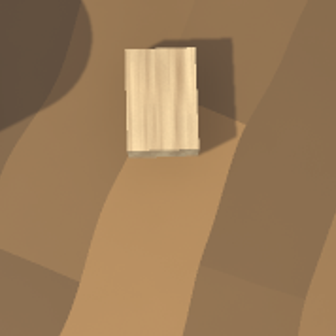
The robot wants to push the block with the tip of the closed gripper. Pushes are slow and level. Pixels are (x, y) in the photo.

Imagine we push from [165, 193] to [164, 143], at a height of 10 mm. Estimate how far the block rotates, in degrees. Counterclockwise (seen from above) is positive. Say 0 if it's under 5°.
0
